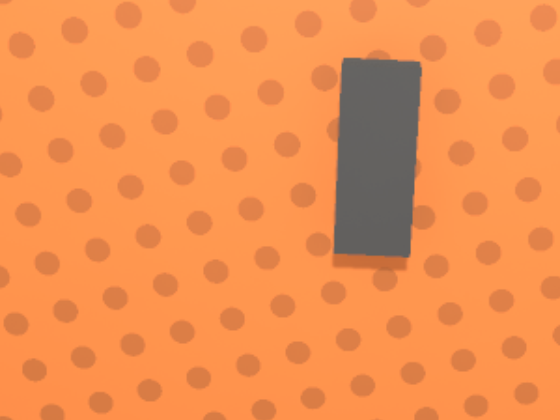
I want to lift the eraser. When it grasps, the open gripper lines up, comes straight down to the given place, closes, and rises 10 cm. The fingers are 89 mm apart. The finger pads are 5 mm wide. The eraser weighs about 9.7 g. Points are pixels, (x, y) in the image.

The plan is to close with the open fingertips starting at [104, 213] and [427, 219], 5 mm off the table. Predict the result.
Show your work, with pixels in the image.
Way in: clear.
The fingers overlap it by 6 mm from their tips.
They meet a corner or a slope.
That's too steep for friction to hold.
Answer: It slips out as the fingers close.
